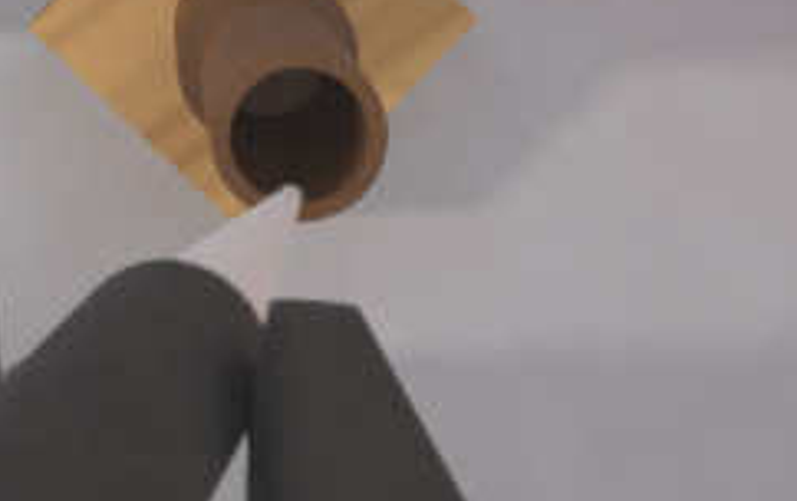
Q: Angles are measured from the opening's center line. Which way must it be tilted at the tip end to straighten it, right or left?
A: left
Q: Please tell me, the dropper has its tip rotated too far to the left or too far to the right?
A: Too far to the right.
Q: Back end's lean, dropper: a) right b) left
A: b
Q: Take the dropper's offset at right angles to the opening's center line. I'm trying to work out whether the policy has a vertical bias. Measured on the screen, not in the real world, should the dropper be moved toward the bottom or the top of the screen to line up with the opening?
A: Top
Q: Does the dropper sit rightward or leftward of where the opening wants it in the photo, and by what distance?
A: Leftward, 1 mm
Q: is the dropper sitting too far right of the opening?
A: no
